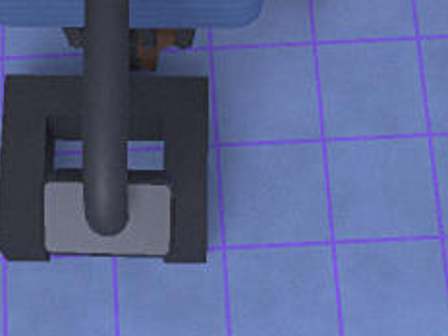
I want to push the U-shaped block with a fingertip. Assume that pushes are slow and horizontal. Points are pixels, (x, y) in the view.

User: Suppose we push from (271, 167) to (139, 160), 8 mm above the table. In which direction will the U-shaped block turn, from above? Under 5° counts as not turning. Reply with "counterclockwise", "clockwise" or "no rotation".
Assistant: no rotation
